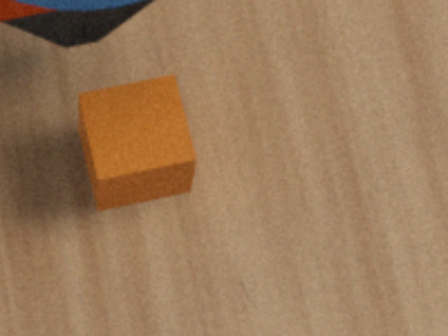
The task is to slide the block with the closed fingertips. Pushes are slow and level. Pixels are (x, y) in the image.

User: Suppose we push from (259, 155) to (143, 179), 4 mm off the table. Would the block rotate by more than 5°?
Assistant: Yes.
